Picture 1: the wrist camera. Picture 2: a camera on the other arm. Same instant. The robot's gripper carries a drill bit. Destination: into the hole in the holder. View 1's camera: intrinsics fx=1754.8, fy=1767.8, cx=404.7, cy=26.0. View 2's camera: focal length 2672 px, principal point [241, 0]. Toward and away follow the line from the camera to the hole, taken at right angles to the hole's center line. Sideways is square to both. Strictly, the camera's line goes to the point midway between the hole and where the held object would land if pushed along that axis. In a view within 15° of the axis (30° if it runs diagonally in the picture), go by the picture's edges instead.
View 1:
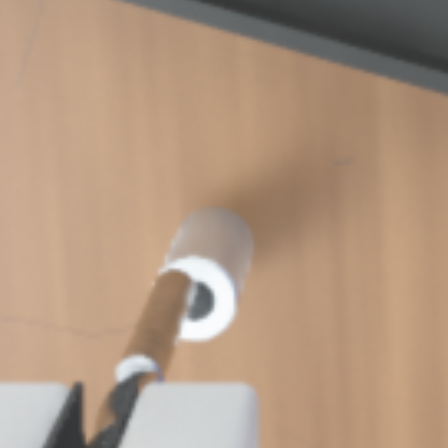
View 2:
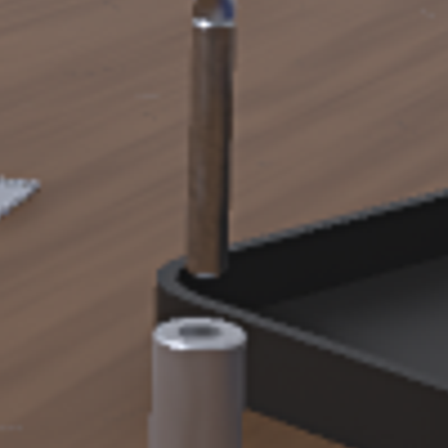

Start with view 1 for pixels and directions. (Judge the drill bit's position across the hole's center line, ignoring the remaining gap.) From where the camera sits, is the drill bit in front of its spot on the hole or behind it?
in front
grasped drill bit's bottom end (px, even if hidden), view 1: [175, 287]
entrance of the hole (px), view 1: [194, 300]
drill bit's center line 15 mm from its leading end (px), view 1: [156, 334]
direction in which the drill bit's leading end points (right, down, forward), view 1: [0.00, -0.17, 0.98]
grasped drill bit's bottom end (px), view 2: [206, 271]
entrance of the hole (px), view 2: [199, 331]
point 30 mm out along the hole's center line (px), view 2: [207, 59]
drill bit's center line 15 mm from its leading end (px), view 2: [210, 137]
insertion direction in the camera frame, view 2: [-0.03, 0.98, 0.20]
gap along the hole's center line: 5.7 mm
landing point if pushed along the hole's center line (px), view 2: [204, 321]
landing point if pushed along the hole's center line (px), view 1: [182, 271]
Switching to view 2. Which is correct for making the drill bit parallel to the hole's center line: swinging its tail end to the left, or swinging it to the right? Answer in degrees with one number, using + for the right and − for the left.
0
